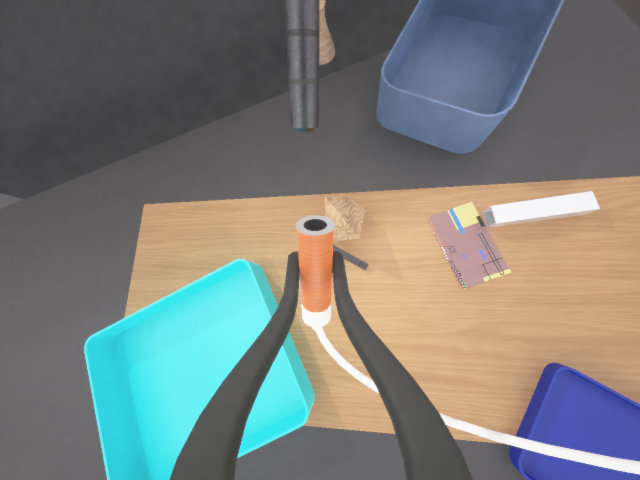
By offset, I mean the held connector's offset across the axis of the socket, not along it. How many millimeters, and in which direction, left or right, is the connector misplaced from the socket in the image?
2.0 mm, left
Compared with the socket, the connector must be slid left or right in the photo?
Right
